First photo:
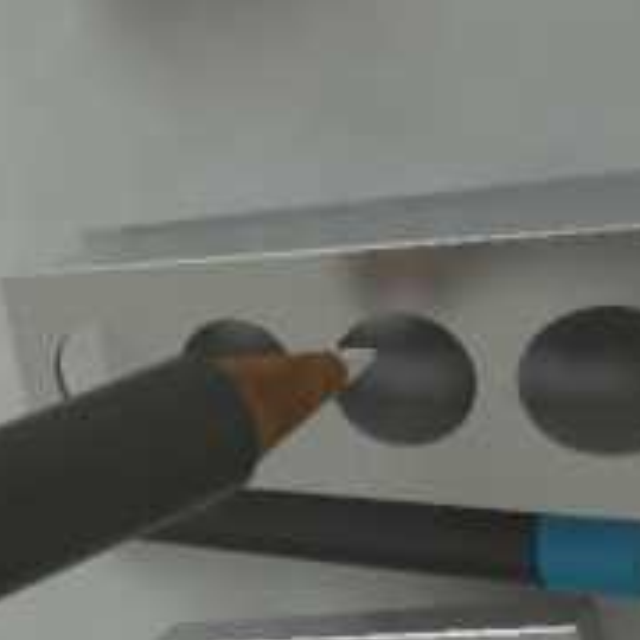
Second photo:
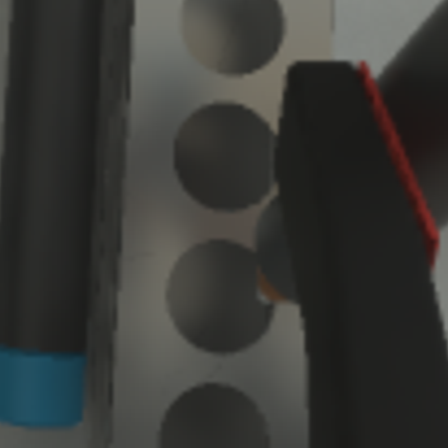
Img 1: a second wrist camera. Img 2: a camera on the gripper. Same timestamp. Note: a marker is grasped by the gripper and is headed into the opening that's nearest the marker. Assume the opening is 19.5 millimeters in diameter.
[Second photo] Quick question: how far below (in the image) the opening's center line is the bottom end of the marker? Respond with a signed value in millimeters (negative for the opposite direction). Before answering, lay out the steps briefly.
Leading end at (263, 296), opening at (221, 296)
Gap along the axis ≈ 5.9 mm
Pushed straight in, it lands at (255, 292)
Its miss has a component of 3.5 px toward the top of the picture
Scale that way ≈ 5.93 px/mm
Offset = 3.5 / 5.93 = 0.6 mm
Answer: -0.6
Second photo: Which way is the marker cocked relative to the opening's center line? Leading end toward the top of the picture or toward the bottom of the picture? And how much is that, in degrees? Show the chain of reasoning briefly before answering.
Leading end at (263, 296)
50 mm back along its center line: (357, 205)
If it were straight, that would be at (349, 330)
The difference has a component of 123.5 px toward the top of the picture
At about 7.56 px/mm, that's 123.5 / 7.56 = 16.3 mm
Its rear end leans asin(16.3 / 50) = 19° that way, so its leading end points toward the bottom of the picture
Answer: Down, 19 deg
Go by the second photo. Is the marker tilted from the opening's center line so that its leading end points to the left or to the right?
Left
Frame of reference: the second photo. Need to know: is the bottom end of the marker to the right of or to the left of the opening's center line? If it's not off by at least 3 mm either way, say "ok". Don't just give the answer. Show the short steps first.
Leading end at (263, 296), opening at (221, 296)
Gap along the axis ≈ 5.9 mm
Pushed straight in, it lands at (255, 292)
Its miss has a component of 35.0 px to the right
Scale that way ≈ 5.64 px/mm
Offset = 35.0 / 5.64 = 6.2 mm
Answer: Right
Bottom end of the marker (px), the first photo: (370, 354)
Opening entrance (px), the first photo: (399, 381)
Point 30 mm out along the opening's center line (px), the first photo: (302, 473)
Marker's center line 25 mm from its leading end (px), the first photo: (225, 415)
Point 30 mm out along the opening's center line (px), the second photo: (260, 314)
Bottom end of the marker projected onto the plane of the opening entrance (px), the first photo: (387, 339)
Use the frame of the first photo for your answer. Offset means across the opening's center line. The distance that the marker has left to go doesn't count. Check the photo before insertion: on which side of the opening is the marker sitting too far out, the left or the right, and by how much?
The left, 3.1 mm
